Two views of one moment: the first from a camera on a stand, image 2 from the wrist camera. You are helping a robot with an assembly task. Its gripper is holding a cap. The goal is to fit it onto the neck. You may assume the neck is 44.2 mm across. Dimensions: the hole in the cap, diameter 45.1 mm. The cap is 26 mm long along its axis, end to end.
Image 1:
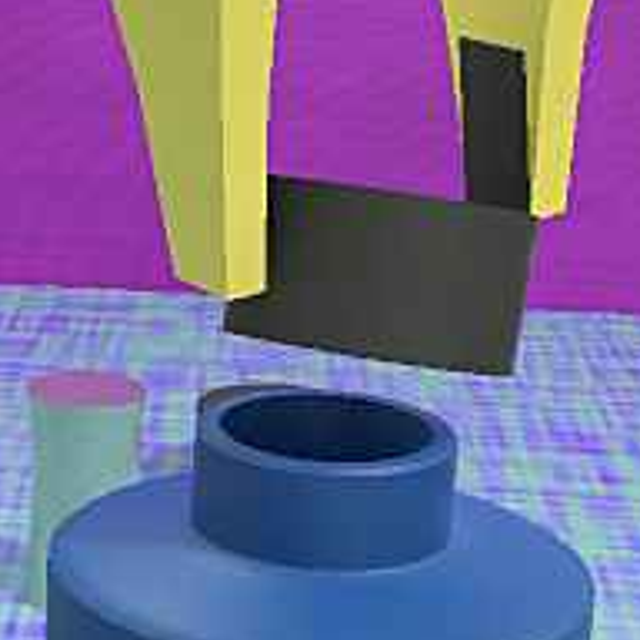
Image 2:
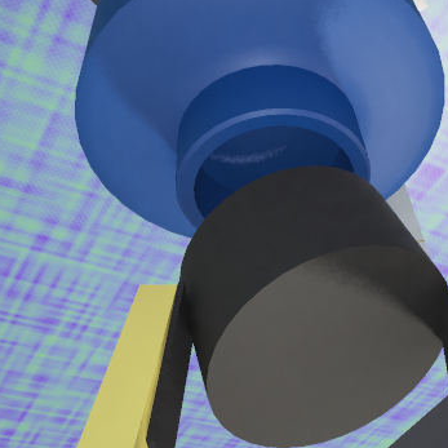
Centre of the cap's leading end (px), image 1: [364, 352]
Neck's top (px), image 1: [325, 426]
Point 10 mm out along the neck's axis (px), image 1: [329, 370]
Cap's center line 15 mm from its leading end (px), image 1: [380, 262]
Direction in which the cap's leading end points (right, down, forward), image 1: [-0.15, 0.99, 0.08]
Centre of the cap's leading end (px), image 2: [291, 260]
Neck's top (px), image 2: [275, 188]
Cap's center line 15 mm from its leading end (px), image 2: [315, 310]
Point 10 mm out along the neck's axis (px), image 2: [279, 221]
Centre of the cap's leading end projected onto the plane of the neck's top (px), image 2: [284, 210]
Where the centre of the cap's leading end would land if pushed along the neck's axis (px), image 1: [358, 438]
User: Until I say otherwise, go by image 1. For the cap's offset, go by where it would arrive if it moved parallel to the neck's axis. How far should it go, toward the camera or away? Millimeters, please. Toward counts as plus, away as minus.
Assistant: -5.0 mm
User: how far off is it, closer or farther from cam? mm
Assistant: closer, 5.0 mm
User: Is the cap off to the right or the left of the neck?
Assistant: It's off to the right.
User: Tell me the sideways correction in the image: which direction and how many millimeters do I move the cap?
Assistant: Left, 5.6 mm
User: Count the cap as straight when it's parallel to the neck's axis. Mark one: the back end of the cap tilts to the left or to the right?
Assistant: right
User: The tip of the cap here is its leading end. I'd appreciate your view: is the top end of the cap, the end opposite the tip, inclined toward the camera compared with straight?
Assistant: No
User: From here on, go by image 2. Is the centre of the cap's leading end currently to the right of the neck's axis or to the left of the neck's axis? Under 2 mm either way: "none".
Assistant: none
